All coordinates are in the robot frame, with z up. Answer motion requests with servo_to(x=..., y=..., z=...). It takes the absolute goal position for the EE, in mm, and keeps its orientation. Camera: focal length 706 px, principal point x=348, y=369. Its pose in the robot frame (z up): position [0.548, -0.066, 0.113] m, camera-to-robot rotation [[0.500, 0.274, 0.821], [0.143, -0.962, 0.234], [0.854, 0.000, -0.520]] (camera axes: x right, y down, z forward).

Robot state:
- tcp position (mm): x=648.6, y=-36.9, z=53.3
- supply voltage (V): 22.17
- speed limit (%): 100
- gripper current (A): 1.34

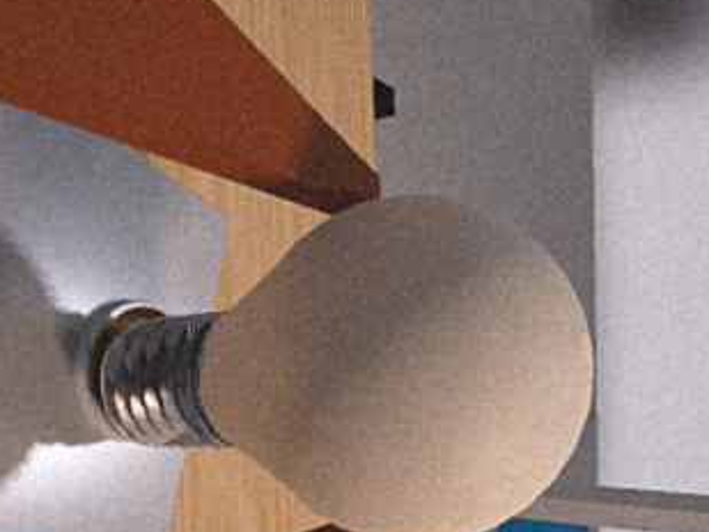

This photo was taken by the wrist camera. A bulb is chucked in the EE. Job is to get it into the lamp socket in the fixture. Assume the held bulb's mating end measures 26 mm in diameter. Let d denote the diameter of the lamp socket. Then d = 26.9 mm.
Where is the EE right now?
x=648.6, y=-36.9, z=53.3
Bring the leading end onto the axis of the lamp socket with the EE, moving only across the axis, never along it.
servo_to(x=652.0, y=-33.4, z=53.3)
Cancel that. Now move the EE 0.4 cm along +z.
servo_to(x=648.6, y=-36.9, z=57.3)
